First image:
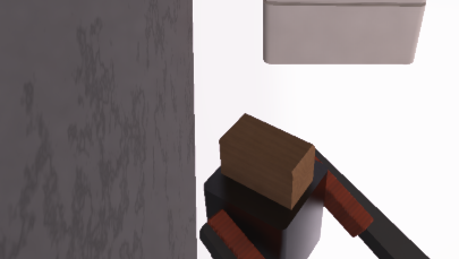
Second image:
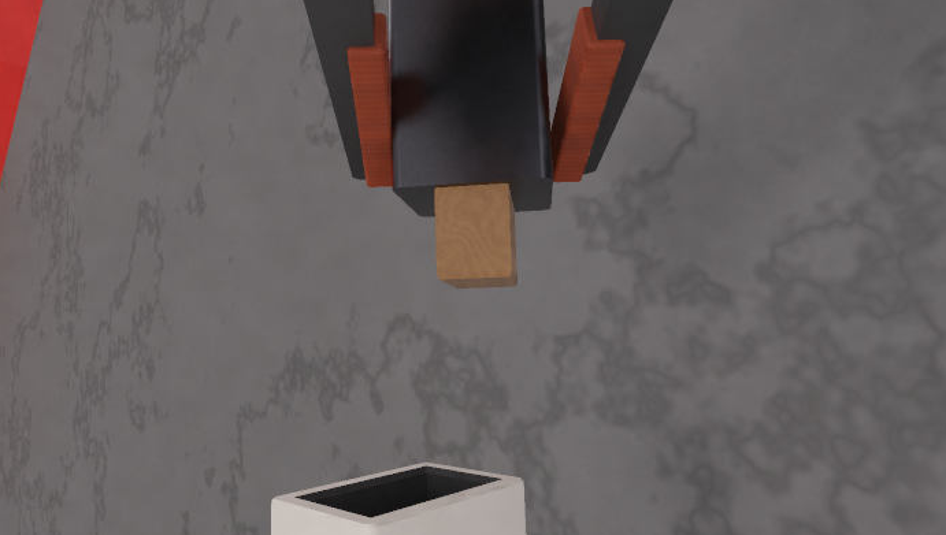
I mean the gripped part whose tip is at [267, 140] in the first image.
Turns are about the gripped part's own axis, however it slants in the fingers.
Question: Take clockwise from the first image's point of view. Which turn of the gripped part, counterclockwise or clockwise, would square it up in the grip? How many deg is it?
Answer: clockwise, 10°
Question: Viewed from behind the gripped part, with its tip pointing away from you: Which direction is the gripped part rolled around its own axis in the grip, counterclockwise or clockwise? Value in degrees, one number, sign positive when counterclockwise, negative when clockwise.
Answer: -10
